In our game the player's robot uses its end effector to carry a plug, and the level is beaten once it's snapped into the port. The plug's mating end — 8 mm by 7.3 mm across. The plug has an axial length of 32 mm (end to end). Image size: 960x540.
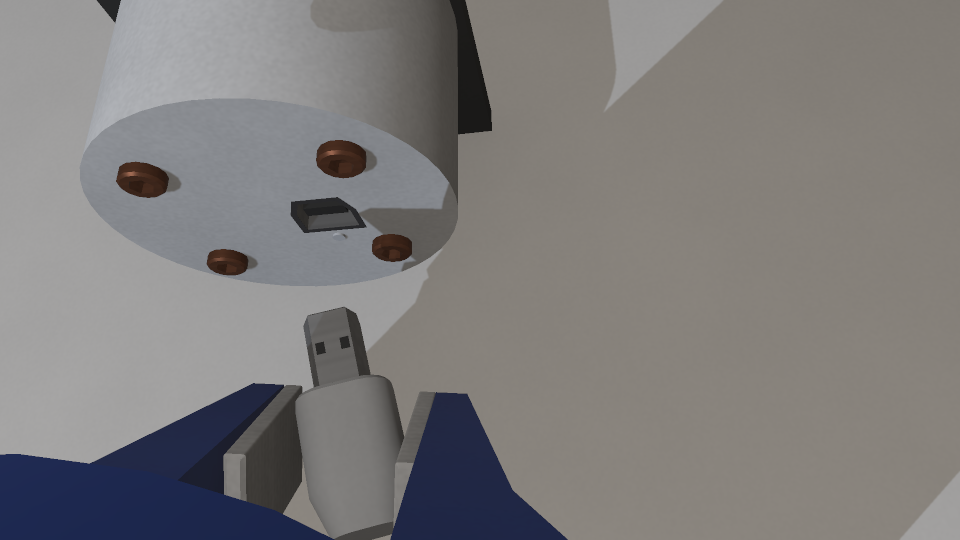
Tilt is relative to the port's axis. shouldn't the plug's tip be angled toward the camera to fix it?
yes
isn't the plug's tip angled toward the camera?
no
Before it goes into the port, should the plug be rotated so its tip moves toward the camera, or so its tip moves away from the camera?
It should be rotated so its tip moves toward the camera.
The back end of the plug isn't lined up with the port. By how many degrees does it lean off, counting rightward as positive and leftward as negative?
+13°
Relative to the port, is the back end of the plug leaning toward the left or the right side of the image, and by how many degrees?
Toward the right side, 13 degrees
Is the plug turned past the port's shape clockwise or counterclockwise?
clockwise
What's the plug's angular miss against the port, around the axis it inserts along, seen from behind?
9 degrees clockwise
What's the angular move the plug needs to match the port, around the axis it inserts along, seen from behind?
9 degrees counterclockwise
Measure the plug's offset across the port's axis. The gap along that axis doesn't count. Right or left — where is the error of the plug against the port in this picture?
Right
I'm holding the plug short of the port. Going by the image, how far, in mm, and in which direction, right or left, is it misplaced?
2 mm, right
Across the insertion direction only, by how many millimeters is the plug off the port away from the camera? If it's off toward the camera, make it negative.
+6 mm
